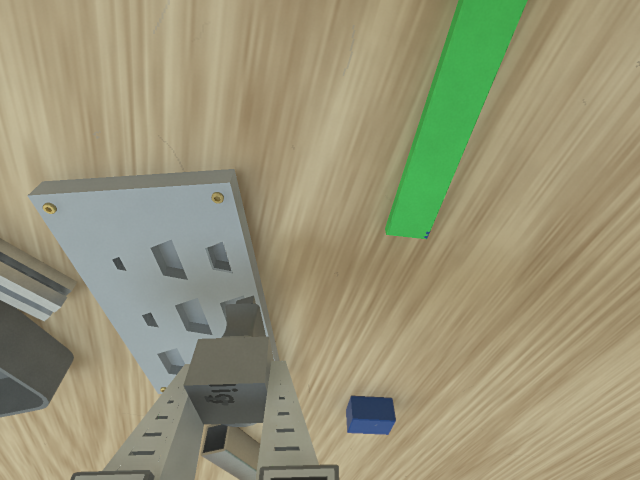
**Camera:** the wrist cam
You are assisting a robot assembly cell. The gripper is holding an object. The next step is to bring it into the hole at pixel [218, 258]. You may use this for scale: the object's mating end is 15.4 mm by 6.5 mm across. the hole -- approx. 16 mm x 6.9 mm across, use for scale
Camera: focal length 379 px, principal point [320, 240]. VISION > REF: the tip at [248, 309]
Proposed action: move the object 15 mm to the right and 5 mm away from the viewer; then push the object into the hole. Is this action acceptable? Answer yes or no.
No. That move goes the wrong way. Shift the object 15 mm to the left and 5 mm away from the viewer. Then slide it straight in.
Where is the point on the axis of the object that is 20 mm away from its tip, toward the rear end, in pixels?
[239, 360]
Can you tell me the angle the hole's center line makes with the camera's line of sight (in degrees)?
44.1
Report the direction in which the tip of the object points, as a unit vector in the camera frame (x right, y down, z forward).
[-0.01, -0.64, 0.77]
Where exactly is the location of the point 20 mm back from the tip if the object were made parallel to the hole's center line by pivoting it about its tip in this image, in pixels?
[239, 360]
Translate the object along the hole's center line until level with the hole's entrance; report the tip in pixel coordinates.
[257, 257]
